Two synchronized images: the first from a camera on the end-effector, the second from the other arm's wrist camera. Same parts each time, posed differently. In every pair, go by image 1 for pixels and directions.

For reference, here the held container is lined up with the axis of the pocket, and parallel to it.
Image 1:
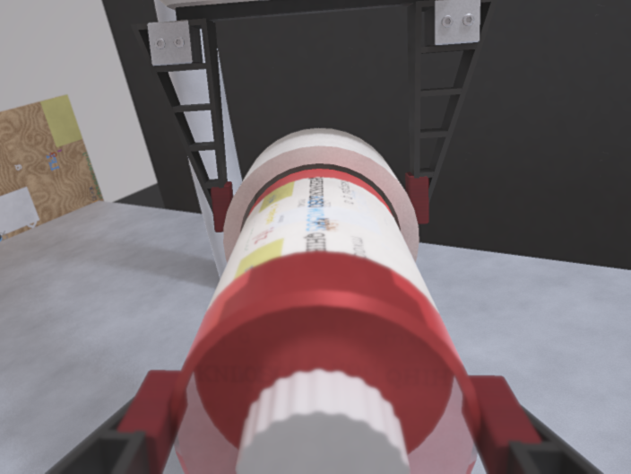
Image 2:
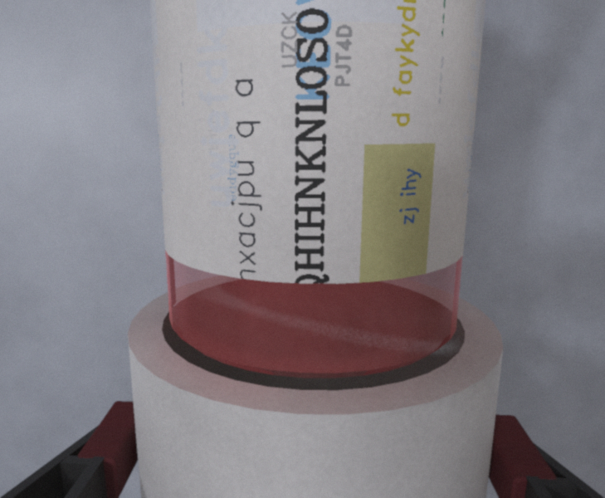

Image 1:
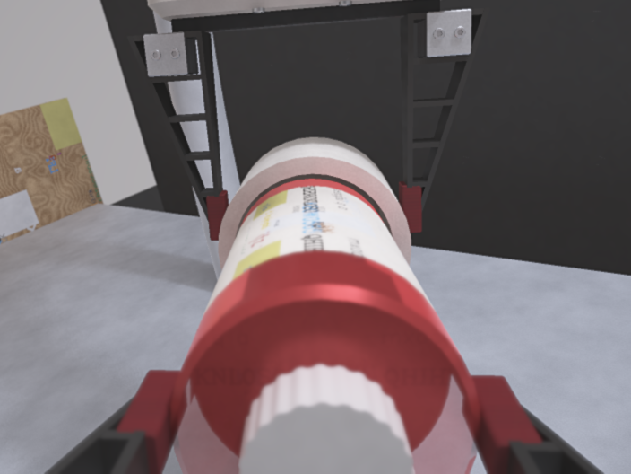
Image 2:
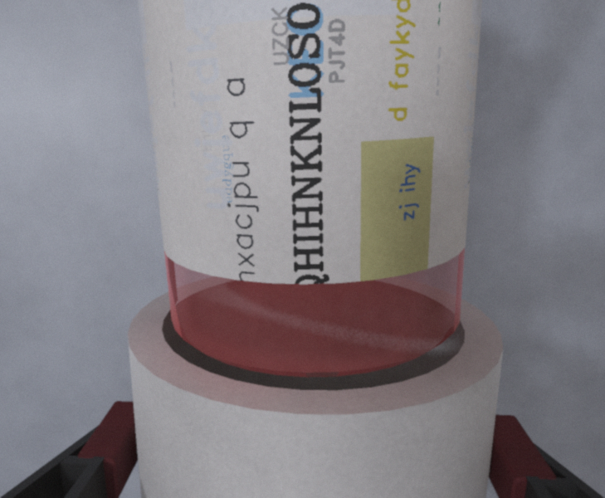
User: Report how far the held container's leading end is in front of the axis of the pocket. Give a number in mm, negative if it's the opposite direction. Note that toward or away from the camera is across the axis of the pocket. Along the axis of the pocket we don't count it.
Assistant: 0.2
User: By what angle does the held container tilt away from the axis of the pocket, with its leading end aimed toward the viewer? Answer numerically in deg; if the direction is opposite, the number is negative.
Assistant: -2
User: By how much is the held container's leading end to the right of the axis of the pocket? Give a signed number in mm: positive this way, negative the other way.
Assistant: -0.6
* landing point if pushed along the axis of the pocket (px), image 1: (311, 251)
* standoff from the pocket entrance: 1.6 mm

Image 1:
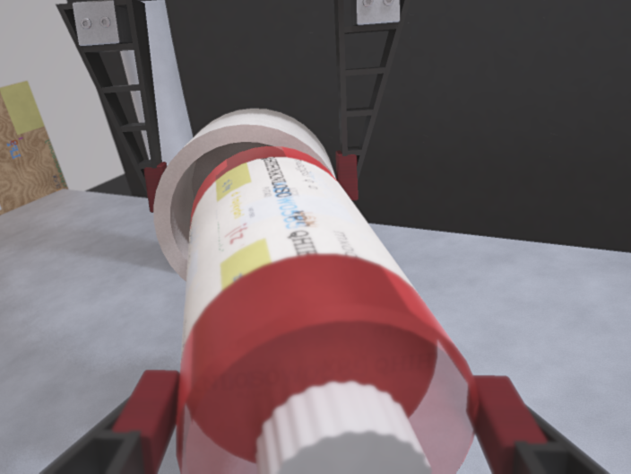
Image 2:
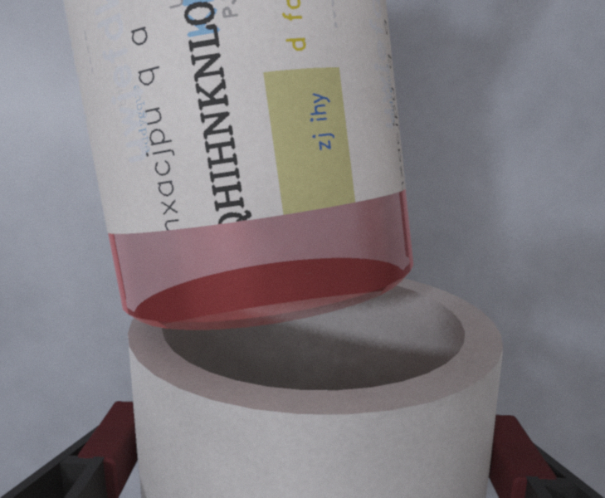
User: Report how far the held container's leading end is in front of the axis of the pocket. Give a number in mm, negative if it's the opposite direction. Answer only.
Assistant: 4.0
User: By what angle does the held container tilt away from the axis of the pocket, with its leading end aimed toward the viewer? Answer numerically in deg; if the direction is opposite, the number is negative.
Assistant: 3
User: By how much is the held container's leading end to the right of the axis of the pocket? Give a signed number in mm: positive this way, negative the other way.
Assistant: 8.4
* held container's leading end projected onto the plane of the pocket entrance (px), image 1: (269, 214)
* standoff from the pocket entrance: 7.4 mm

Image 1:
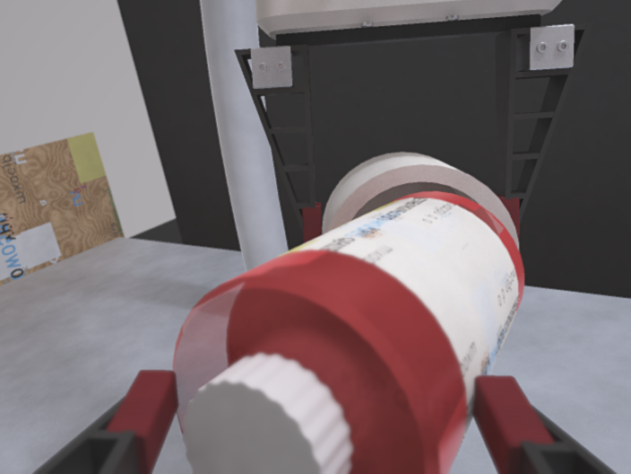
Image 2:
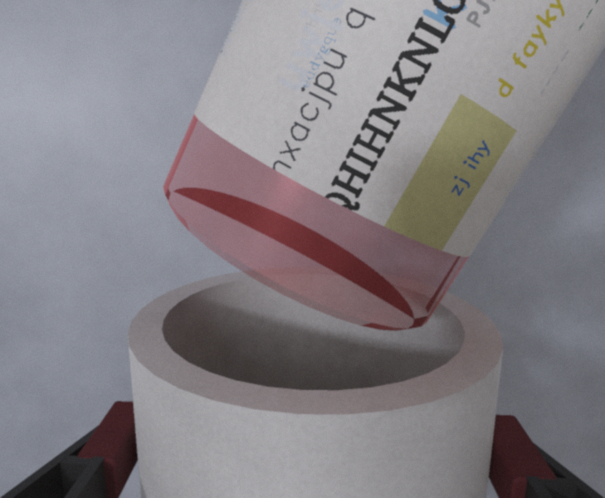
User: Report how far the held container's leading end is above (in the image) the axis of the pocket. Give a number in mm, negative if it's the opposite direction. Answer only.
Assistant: 0.6
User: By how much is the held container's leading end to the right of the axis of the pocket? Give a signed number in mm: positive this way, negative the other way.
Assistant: 3.5
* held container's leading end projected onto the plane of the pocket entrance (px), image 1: (428, 259)
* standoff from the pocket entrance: 15.2 mm

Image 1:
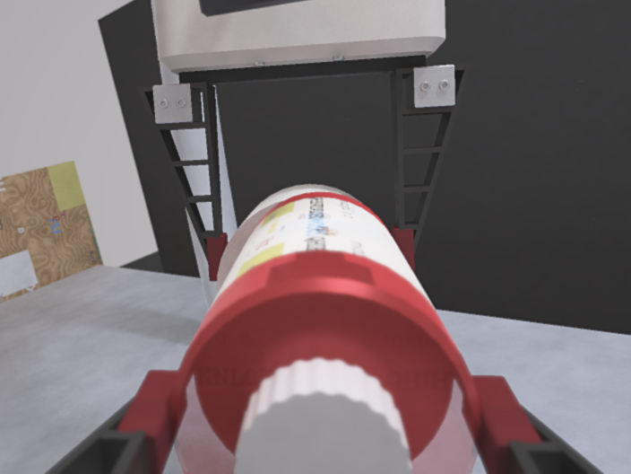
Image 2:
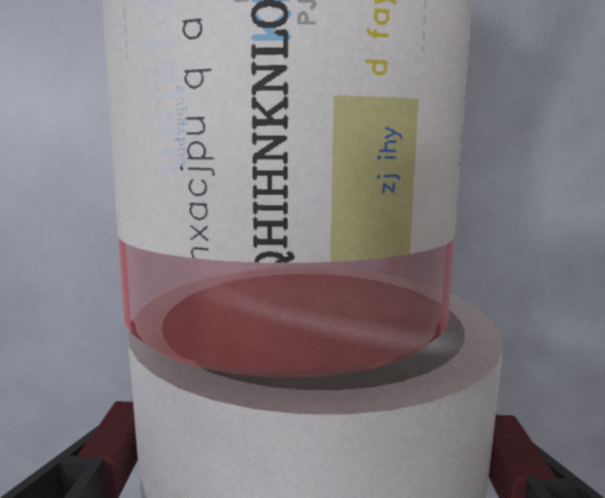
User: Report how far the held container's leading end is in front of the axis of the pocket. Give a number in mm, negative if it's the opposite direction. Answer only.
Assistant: 12.0
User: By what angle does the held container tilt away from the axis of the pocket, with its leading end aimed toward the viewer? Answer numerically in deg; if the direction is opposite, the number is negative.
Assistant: 2
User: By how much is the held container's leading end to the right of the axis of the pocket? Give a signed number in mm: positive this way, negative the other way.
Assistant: 4.2
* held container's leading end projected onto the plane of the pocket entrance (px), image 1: (319, 262)
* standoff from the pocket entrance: 5.4 mm
